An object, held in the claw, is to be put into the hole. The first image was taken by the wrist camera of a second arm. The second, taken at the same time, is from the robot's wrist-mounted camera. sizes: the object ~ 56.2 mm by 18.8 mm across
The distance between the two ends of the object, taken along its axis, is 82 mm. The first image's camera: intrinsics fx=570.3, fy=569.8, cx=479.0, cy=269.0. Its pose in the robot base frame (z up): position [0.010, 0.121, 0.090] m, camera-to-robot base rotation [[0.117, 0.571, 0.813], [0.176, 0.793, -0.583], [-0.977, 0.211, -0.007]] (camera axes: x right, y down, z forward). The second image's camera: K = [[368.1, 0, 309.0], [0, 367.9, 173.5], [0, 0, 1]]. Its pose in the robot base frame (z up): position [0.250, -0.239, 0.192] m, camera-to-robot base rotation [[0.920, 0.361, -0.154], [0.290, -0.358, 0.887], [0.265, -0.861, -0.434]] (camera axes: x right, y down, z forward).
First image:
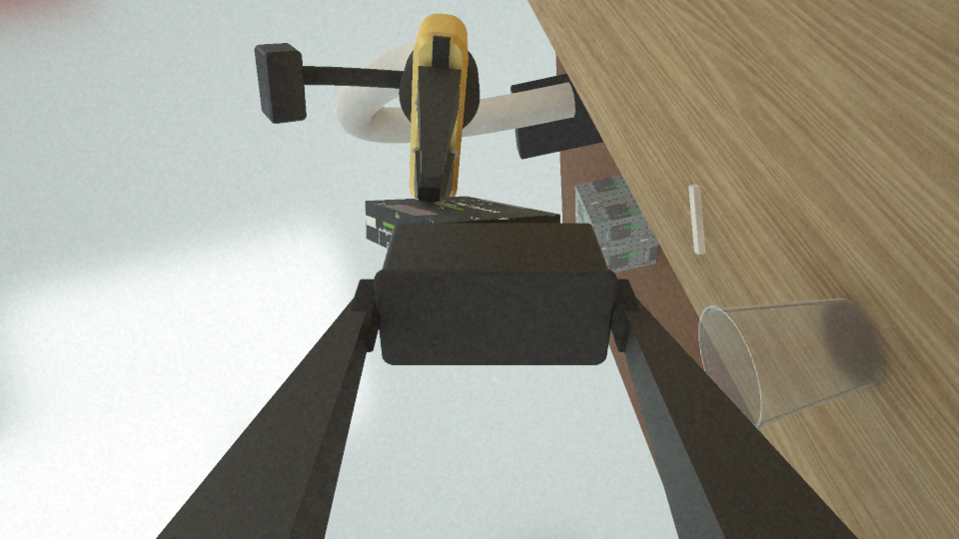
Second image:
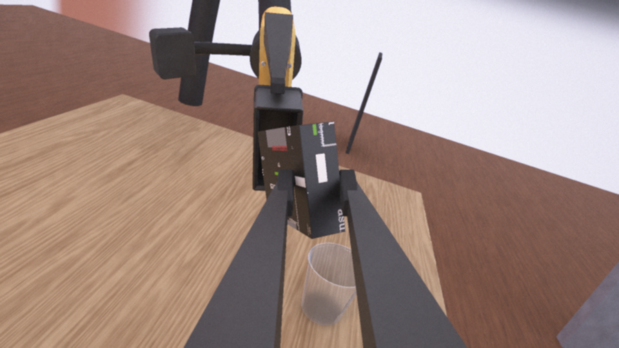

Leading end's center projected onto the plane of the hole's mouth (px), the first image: [505, 262]
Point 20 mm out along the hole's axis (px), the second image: [276, 168]
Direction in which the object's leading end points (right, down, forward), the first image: [0.50, 0.20, -0.84]
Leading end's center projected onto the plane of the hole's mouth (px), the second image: [275, 158]
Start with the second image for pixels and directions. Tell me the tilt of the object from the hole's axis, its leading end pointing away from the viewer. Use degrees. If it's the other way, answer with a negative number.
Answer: 31
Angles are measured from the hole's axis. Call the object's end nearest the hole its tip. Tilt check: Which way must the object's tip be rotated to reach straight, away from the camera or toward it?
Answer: The tip must be rotated 31° toward the camera.
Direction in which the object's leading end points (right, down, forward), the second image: [-0.37, -0.07, 0.93]
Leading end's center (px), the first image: [503, 242]
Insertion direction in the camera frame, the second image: [-0.07, -0.57, 0.82]
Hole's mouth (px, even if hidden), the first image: [492, 263]
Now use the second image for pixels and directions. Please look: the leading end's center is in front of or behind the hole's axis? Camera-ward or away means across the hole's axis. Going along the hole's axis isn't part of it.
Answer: Behind
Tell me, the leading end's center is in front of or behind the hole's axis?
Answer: Behind
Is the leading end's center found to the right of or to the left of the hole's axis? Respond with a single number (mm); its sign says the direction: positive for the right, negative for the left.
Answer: -0.3
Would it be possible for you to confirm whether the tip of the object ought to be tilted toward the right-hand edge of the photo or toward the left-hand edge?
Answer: It ought to be tilted toward the right-hand edge.
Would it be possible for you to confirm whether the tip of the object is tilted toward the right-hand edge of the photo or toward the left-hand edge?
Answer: It is tilted toward the left-hand edge.
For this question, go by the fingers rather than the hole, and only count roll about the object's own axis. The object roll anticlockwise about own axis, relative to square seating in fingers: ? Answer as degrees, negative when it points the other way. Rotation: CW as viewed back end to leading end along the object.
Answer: 7
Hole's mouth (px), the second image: [276, 152]
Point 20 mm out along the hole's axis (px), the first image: [491, 237]
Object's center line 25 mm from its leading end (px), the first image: [472, 232]
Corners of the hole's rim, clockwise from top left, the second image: [259, 111], [297, 114], [291, 188], [257, 187]
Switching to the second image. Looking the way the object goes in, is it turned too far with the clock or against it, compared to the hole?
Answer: Against it
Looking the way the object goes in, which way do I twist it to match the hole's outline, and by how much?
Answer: Clockwise, 6°
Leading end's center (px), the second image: [275, 170]
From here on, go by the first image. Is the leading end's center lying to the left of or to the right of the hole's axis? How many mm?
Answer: 4.5 mm right
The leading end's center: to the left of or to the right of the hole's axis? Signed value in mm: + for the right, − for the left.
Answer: 4.5
